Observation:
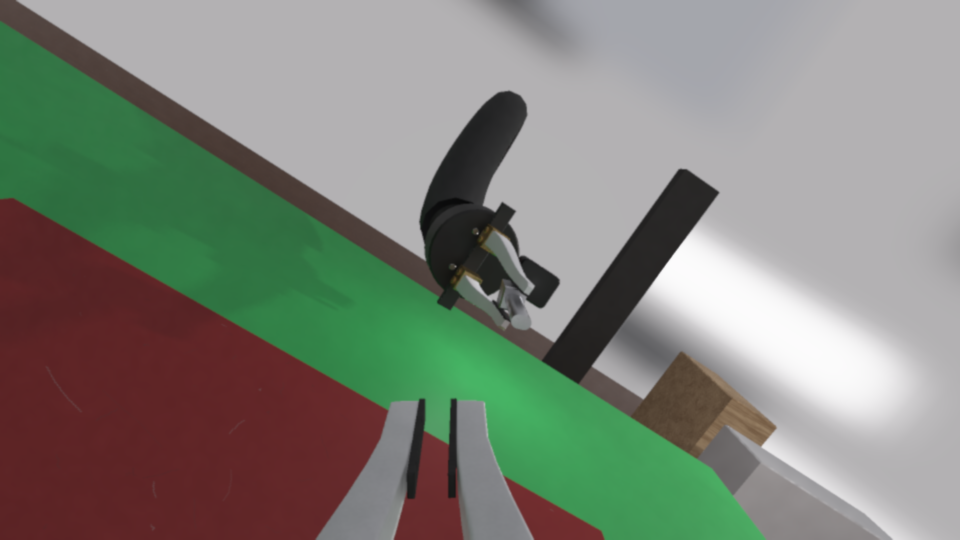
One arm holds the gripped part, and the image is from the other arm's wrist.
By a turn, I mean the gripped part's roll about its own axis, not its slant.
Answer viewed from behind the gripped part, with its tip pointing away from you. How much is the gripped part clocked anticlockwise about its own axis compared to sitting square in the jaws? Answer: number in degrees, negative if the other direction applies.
-19

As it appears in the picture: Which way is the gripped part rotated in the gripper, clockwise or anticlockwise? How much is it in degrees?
anticlockwise, 19°
